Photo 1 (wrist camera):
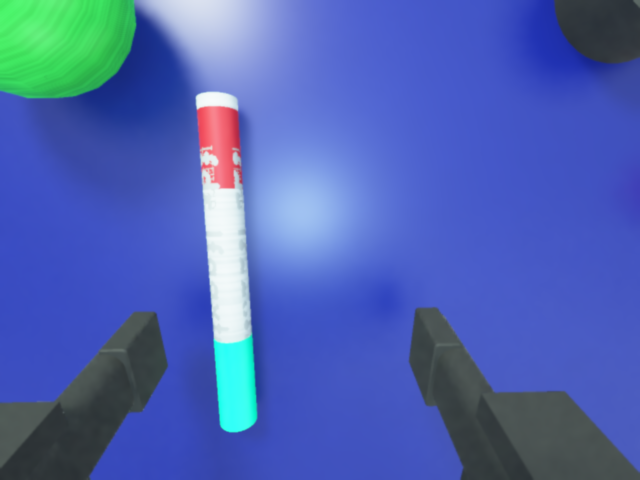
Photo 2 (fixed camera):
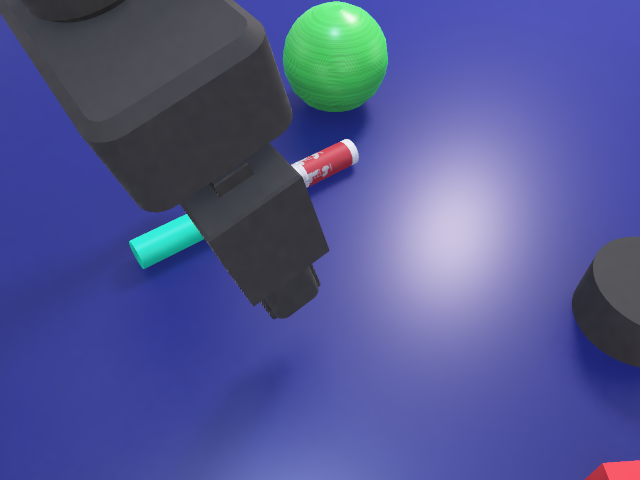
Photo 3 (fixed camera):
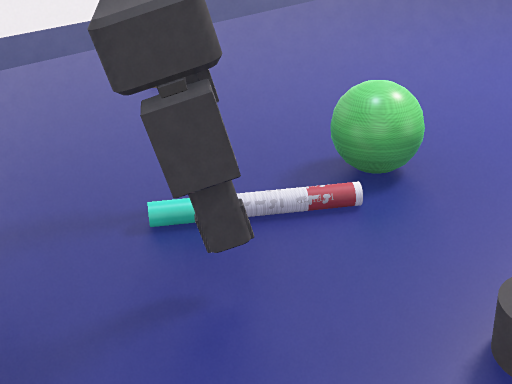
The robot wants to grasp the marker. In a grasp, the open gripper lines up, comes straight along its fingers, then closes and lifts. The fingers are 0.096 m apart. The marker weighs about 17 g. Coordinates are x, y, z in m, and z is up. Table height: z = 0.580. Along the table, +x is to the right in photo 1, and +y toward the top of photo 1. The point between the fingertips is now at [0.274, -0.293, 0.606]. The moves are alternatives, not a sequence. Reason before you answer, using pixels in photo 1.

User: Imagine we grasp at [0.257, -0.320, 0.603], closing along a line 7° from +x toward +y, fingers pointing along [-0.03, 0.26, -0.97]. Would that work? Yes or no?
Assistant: Open fingertips: [126, 415] and [363, 386]
Their height above the table: 0.023 m
Way in: clear.
Between the pads: nothing. They close 0.004 m short of it.
Answer: No

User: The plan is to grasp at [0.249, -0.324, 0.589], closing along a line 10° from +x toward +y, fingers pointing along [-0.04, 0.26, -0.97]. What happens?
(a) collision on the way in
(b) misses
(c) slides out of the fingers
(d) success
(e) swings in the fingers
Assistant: Open fingertips: [129, 408] and [341, 372]
Their height above the table: 0.009 m
Way in: clear.
The fingers overlap it by 0.010 m from their tips.
Width at the pads: 0.017 m
Once gripped, the pads press on it about 10° from head-on.
Weight: about 17 g
Center of mass: [228, 269]
The pads can hold that.
Answer: d

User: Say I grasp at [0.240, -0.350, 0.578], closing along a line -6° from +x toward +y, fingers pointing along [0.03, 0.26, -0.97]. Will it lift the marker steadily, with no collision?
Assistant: Open fingertips: [125, 420] and [321, 435]
Their height above the table: -0.002 m
Way in: a finger hits the table at [322, 462].
Answer: No.

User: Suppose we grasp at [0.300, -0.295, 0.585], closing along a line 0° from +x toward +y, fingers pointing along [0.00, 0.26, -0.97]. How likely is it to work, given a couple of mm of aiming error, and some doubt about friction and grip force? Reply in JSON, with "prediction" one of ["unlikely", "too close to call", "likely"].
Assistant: Open fingertips: [243, 323] and [453, 320]
Their height above the table: 0.005 m
Way in: a finger hits the marker at [230, 370].
Answer: {"prediction": "unlikely"}
